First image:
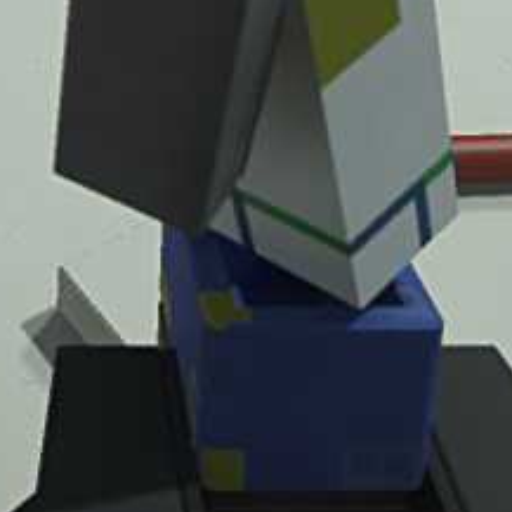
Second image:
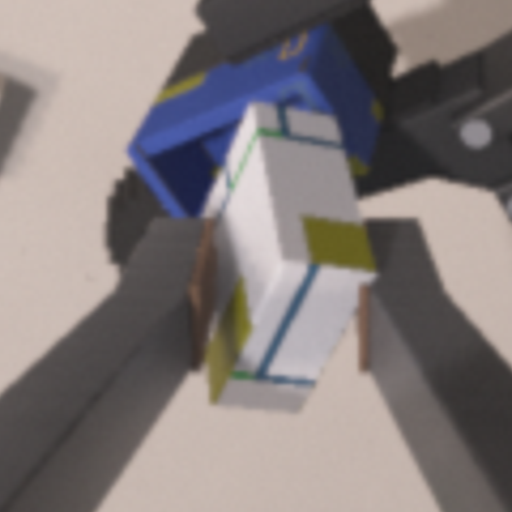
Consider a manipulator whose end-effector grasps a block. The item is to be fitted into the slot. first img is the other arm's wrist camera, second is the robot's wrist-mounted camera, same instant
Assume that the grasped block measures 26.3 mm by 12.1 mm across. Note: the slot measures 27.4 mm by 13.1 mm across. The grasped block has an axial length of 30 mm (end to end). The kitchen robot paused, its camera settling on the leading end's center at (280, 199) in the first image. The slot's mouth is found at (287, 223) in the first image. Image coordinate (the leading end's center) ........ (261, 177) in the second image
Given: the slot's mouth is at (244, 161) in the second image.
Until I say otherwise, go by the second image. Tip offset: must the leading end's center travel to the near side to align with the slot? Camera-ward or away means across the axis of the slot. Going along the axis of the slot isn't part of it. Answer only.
no
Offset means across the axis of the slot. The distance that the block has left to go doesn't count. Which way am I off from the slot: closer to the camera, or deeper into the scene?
Closer to the camera.
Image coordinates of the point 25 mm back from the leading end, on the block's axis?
(285, 312)
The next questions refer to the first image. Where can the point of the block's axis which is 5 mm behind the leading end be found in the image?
(270, 154)
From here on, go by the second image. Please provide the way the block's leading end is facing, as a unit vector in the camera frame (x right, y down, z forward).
[-0.18, -0.59, 0.79]
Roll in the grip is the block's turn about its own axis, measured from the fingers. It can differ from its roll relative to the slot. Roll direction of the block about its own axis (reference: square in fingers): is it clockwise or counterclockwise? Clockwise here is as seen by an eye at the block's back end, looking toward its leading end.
clockwise
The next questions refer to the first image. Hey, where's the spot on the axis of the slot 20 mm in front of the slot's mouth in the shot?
(304, 4)
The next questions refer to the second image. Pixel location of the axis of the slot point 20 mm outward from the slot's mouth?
(206, 249)
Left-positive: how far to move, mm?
3.2 mm
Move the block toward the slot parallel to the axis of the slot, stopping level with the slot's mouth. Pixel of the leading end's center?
(267, 161)
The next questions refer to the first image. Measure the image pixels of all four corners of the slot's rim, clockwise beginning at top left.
(192, 158), (327, 158), (405, 306), (236, 306)
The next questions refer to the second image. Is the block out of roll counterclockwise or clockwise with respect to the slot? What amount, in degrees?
counterclockwise, 37.8°
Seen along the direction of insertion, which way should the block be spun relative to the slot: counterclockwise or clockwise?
It should be spun clockwise.
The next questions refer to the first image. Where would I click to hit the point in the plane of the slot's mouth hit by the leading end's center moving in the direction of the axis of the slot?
(277, 241)
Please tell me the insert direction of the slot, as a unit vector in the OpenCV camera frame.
[0.00, 0.94, 0.35]
